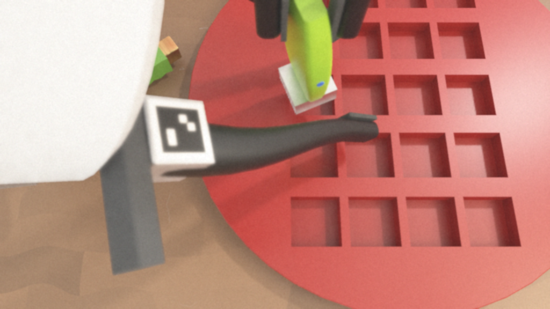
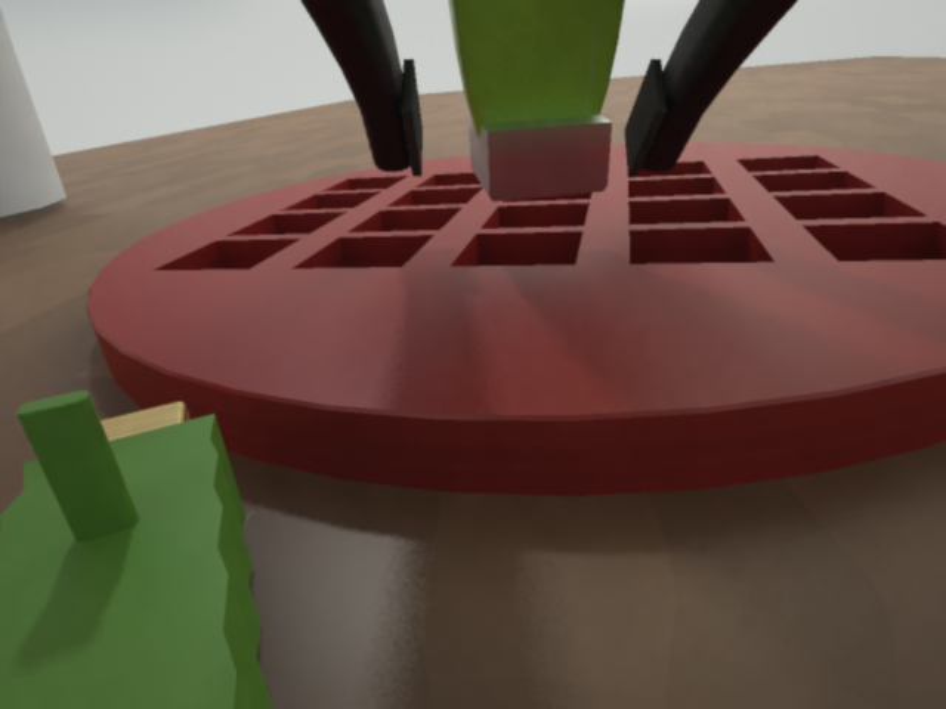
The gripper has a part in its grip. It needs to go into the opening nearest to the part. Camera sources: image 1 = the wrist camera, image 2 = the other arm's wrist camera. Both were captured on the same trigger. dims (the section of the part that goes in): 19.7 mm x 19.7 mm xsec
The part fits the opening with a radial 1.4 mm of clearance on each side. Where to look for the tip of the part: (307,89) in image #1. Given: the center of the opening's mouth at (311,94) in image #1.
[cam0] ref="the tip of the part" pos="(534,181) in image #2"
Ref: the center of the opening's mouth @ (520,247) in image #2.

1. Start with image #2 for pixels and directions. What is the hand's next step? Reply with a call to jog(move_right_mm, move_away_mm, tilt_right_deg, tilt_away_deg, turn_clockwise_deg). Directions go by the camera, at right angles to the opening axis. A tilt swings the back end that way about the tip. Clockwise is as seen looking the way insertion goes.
jog(-3.1, 3.7, -3, 6, 21)
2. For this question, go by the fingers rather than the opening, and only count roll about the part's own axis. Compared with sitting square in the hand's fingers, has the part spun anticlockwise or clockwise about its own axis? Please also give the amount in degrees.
21° anticlockwise
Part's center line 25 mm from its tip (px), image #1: (306,63)
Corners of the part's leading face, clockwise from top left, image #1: (281,79), (318,64), (334,98), (296,113)
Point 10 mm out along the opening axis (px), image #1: (313,85)
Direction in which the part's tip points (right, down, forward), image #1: [0.10, 0.25, 0.96]
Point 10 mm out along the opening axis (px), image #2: (517,194)
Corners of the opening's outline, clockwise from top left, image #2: (475,233), (583,230), (575,264), (449,266)
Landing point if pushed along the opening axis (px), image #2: (537,252)
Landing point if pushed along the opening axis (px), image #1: (305,101)
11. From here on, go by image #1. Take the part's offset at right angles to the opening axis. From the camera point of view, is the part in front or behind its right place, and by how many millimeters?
In front, 4 mm
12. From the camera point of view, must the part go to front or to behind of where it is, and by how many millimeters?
To behind, 4 mm
